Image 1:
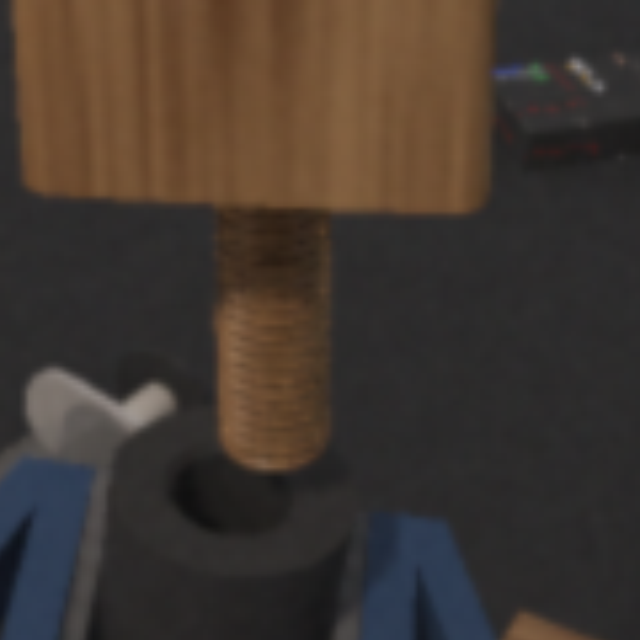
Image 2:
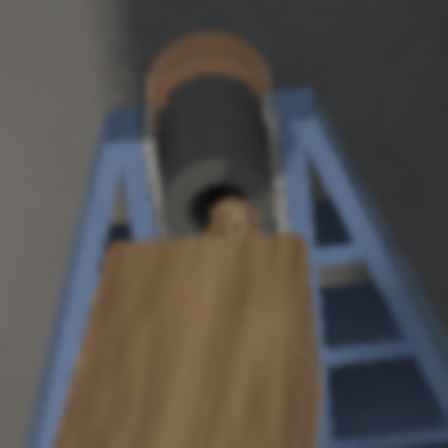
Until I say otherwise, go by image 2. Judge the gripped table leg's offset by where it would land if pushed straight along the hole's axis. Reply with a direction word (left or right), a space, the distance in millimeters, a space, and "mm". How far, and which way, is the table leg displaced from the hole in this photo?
right 1.8 mm
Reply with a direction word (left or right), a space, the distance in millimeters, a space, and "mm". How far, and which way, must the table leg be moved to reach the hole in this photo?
left 1.8 mm
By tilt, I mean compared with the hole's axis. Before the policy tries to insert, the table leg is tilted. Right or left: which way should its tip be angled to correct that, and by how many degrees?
Left, 8 degrees
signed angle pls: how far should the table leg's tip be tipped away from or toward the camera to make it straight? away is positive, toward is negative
-2°
